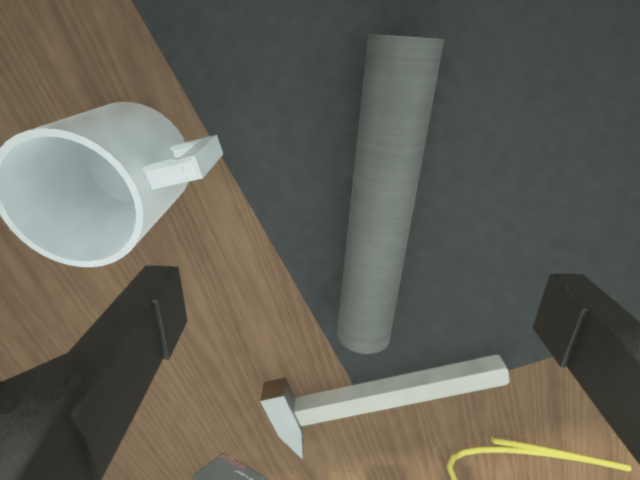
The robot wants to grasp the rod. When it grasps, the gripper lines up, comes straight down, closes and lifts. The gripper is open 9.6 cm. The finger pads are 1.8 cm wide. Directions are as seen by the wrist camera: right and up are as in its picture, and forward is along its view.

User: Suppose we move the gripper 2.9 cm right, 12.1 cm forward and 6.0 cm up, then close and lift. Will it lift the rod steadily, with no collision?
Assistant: No.
